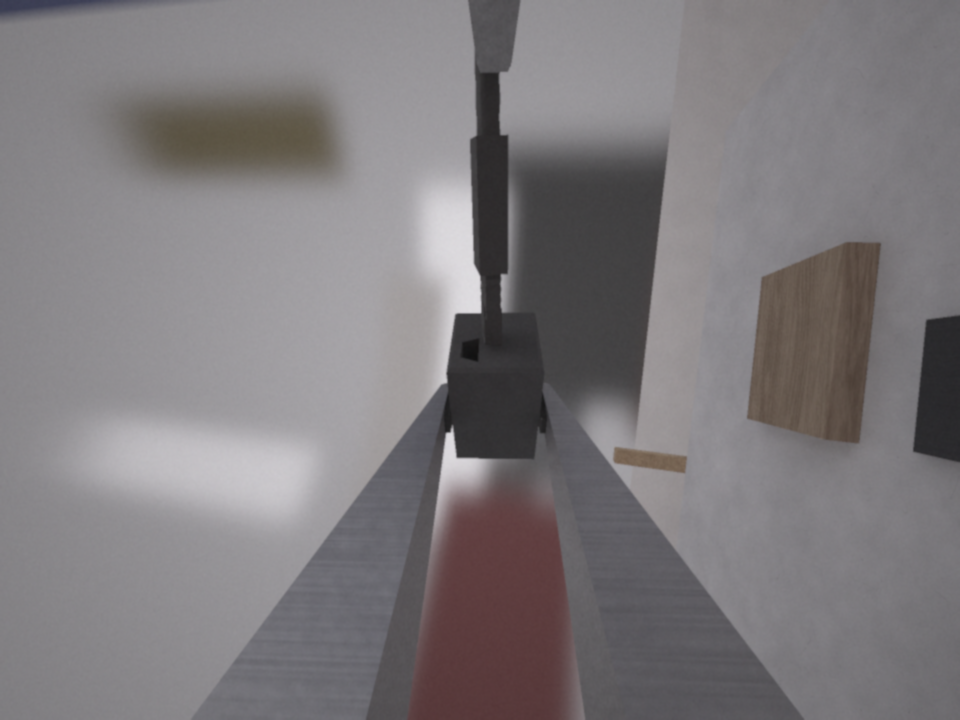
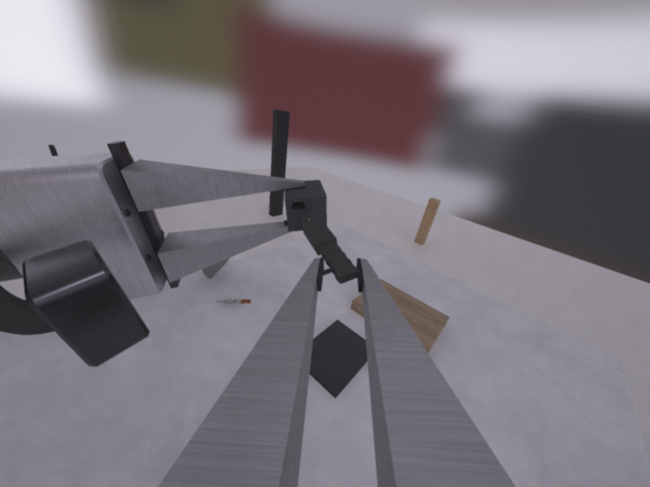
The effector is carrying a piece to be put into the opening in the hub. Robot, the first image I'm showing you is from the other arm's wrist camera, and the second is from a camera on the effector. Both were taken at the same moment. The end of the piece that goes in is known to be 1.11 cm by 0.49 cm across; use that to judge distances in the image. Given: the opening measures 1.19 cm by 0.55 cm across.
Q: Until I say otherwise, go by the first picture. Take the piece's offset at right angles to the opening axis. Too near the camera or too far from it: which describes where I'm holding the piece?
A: Too far from it.
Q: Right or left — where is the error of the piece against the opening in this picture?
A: Right
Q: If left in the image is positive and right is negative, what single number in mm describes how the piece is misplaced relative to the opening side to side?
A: -6.6 mm
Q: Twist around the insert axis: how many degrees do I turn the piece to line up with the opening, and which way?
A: 10°, clockwise
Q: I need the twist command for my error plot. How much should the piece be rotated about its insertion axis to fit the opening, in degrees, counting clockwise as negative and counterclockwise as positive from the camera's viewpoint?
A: -10°
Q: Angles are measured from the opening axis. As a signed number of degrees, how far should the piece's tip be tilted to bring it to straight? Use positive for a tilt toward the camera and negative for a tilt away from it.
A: -12°
